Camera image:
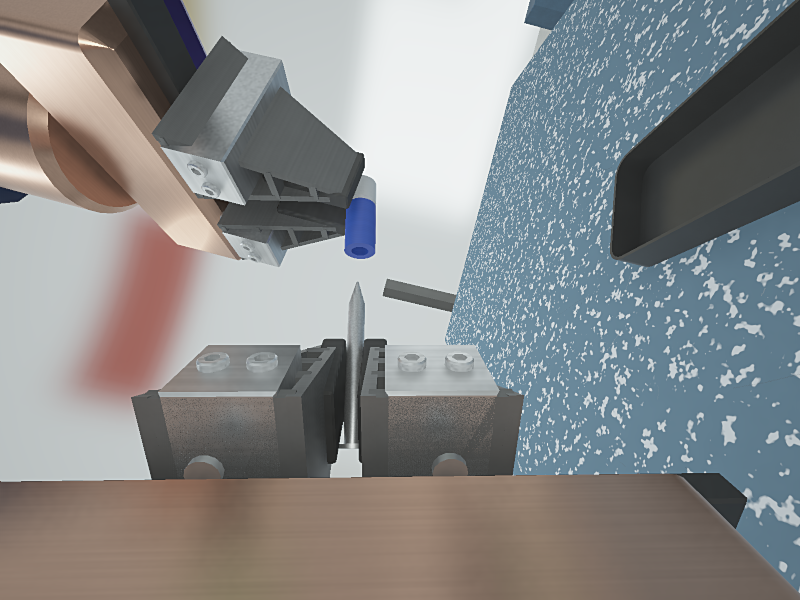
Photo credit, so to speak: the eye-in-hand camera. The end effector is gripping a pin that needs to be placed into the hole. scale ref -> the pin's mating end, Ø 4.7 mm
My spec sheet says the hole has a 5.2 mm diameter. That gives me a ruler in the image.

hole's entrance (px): (359, 251)
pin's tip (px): (357, 282)
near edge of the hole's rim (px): (360, 246)
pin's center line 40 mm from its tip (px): (352, 426)
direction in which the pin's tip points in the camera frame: [-0.01, -0.93, 0.38]
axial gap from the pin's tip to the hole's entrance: 12 mm
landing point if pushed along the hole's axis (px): (358, 247)
